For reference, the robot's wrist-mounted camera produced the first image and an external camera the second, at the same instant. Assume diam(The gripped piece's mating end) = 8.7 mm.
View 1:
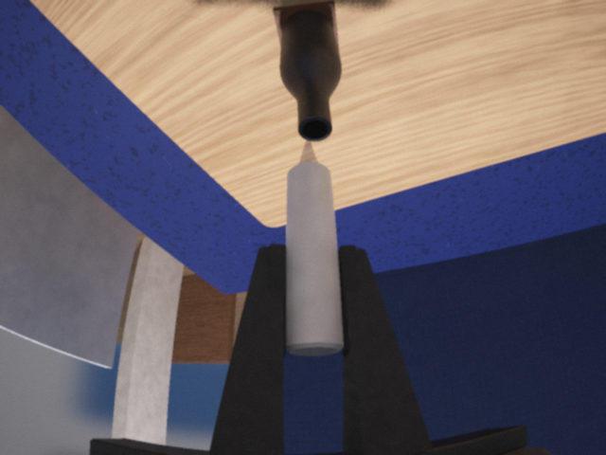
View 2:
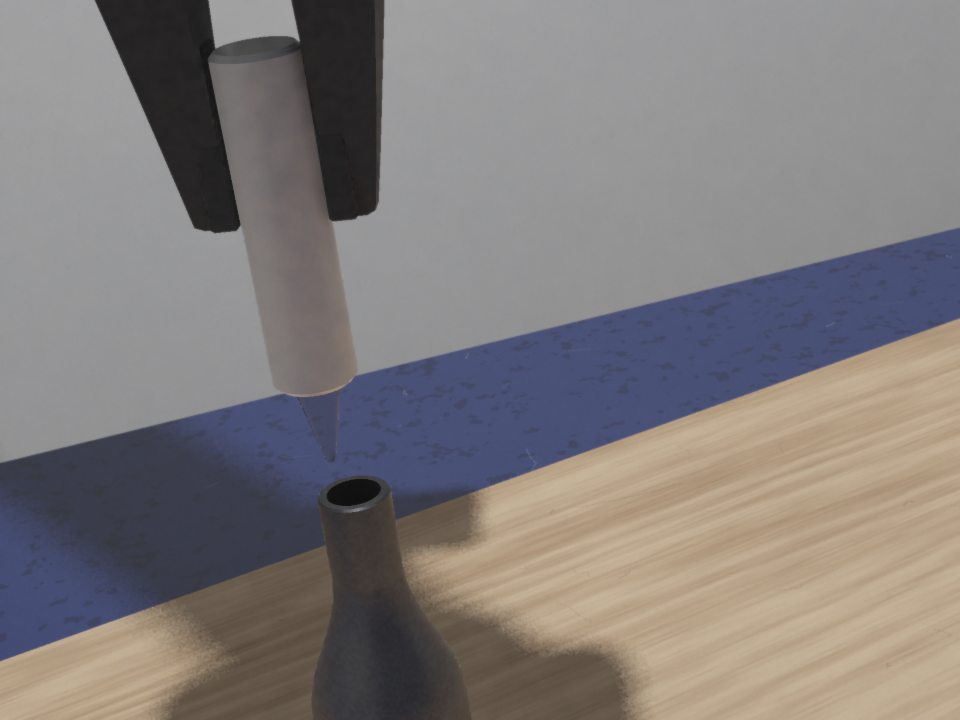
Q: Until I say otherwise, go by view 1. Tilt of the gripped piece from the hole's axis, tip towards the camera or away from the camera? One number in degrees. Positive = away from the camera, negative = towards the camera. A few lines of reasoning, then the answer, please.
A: Tip at [307, 141]
50 mm back along its center line: [312, 265]
If it were straight, that would be at [312, 263]
The difference has a component of 1.6 px away from the camera
At about 1.55 px/mm, that's 1.6 / 1.55 = 1.0 mm
Its tail end leans asin(1.0 / 50) = 1° that way, so its tip points towards the camera
Answer: -1
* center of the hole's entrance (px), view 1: [315, 130]
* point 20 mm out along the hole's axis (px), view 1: [317, 167]
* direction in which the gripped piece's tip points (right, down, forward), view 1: [-0.01, -0.85, 0.53]
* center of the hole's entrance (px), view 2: [353, 492]
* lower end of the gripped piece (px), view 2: [331, 460]
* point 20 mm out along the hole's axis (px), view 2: [336, 393]
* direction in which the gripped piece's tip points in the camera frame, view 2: [0.12, 0.90, 0.41]
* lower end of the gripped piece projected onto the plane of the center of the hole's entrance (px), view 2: [337, 493]
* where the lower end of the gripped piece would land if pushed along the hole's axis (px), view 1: [307, 129]
